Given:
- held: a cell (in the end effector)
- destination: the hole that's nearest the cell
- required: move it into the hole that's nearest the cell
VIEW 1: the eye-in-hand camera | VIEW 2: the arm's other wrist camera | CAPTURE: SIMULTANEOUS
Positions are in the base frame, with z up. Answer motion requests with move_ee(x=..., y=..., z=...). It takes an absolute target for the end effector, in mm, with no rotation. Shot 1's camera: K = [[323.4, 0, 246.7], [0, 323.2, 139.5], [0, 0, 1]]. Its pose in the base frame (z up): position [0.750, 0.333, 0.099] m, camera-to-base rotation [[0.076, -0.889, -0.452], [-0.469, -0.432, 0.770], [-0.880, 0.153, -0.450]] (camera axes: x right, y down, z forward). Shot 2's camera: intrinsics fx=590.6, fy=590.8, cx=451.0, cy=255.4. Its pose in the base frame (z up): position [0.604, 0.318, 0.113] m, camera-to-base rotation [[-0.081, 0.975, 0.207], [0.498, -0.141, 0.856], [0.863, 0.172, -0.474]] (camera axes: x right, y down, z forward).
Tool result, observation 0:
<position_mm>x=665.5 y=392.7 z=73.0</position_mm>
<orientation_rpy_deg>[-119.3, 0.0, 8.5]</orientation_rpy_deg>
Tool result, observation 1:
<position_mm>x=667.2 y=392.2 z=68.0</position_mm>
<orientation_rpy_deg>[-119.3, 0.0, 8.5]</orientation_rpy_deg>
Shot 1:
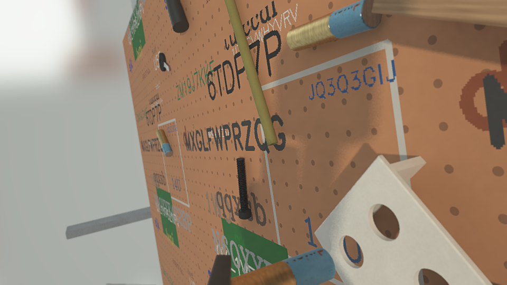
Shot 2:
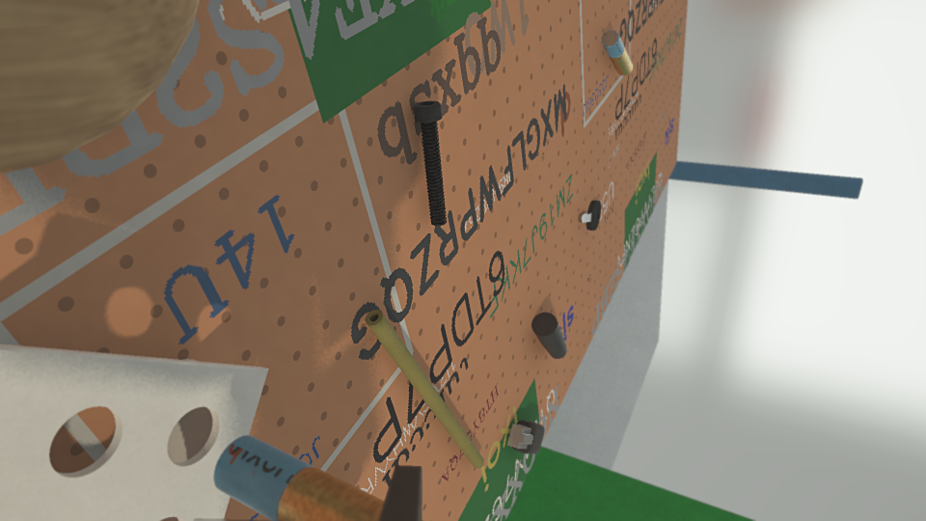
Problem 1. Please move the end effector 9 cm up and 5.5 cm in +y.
move_ee(x=667.2, y=447.2, z=158.0)
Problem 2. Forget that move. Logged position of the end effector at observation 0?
x=665.5 y=392.7 z=73.0
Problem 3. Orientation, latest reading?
[-119.3, 0.0, 8.5]
